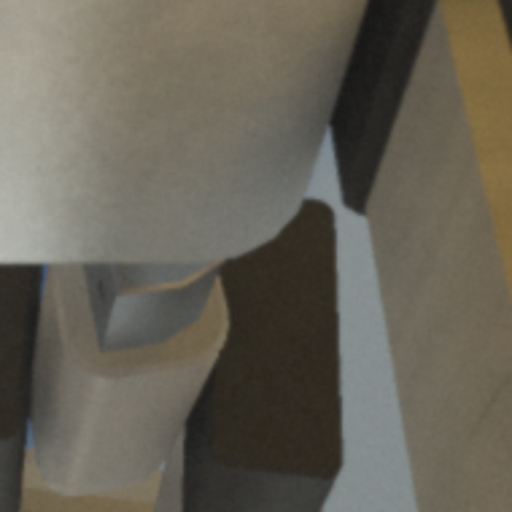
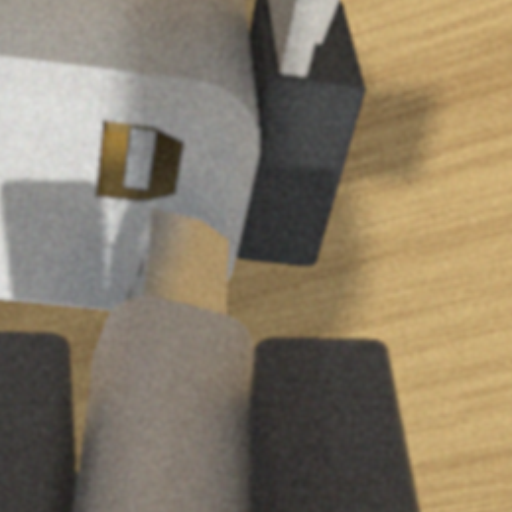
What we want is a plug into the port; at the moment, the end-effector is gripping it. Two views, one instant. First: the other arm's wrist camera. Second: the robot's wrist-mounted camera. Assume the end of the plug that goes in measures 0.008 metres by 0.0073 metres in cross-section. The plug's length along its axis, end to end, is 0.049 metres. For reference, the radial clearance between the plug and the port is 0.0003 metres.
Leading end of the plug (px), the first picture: (159, 225)
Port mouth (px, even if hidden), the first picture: (109, 144)
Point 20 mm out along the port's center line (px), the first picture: (95, 287)
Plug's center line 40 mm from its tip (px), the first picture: (102, 400)
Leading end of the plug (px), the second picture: (179, 249)
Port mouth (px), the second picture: (139, 164)
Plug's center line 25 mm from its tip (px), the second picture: (162, 475)
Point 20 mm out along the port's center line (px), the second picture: (135, 300)
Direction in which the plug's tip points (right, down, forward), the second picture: [0.06, -0.77, 0.63]
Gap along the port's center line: 12 mm
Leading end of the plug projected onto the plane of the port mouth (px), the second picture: (178, 174)
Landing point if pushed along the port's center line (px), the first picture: (174, 135)

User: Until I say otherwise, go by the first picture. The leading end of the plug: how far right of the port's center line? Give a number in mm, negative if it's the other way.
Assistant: +4

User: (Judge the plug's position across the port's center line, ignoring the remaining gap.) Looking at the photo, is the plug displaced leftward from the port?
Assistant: No

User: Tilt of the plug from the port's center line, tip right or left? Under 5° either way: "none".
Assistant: none

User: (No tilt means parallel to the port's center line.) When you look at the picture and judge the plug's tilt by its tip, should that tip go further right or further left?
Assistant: The tip should go further left.

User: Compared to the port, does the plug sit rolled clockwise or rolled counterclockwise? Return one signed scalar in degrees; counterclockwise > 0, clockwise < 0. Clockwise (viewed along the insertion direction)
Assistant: -9.5

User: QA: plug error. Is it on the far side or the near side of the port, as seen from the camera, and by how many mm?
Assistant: Far side, 1 mm

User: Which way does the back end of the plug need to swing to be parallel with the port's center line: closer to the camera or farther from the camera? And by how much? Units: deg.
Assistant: Closer, 3.9°

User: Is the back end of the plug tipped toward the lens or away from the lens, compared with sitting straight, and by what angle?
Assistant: Away from the lens, 3.9°
